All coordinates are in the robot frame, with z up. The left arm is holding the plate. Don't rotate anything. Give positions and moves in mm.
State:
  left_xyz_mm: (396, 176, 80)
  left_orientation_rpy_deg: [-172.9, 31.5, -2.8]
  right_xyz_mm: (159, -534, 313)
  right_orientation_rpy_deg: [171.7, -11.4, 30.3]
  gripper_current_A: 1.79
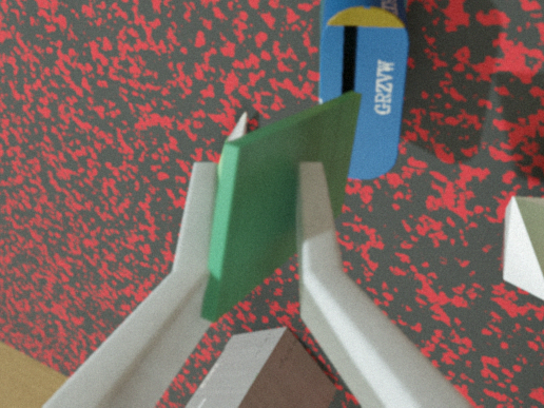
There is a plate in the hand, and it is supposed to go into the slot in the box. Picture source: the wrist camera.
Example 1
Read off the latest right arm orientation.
[171.7, -11.4, 30.3]

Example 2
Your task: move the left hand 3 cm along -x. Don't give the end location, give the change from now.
(-30, 0, 0)
